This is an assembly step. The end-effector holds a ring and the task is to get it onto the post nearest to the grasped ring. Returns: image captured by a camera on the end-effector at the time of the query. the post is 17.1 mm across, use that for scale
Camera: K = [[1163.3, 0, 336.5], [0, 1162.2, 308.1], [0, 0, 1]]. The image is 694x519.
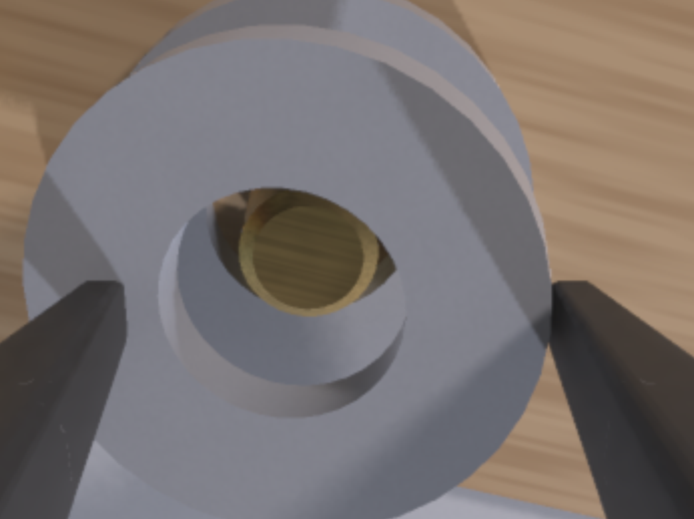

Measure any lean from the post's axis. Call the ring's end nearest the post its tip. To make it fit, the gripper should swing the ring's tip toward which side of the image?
Left
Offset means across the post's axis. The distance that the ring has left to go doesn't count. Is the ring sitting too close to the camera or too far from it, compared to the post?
Too far
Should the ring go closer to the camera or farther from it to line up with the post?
Closer
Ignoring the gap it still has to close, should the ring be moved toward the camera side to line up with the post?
Yes
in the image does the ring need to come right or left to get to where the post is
right
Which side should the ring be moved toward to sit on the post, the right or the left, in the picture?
right
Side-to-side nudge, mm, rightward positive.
1.6 mm
